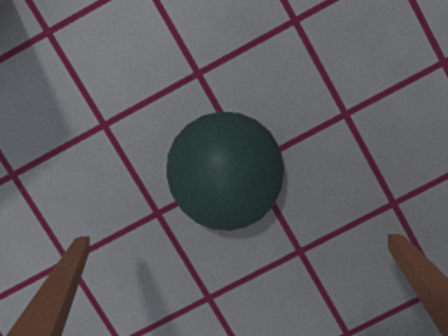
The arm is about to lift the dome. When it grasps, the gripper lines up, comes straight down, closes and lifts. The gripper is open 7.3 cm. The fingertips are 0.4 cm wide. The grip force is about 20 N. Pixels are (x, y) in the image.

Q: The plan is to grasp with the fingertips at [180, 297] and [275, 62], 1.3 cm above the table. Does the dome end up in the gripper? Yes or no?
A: No
